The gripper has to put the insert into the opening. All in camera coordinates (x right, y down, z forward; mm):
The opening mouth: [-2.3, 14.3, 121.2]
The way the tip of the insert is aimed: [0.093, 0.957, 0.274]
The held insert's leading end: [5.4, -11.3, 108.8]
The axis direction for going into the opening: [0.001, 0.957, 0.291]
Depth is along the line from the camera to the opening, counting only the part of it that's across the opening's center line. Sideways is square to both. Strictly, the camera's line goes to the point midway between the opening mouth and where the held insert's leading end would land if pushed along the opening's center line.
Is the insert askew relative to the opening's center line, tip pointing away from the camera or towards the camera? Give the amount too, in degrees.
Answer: Towards, 1°

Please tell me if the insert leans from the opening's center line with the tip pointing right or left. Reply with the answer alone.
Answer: Right

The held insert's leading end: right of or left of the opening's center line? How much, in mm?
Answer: Right, 7.8 mm

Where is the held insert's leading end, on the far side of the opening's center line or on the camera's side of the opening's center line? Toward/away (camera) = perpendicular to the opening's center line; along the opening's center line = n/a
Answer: Camera's side
